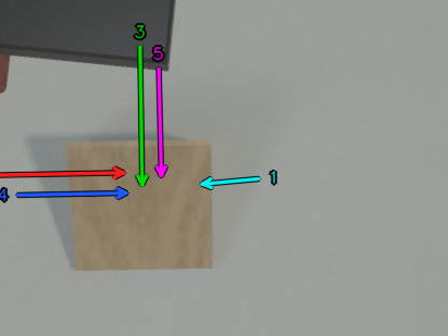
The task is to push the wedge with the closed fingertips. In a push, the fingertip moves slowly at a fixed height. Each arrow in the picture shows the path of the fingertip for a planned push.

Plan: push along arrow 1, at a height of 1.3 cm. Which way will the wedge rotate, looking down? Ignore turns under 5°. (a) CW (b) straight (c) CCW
b

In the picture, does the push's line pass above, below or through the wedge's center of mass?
Through it

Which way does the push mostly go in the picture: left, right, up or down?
left

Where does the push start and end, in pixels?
From (258, 178) to (202, 184)
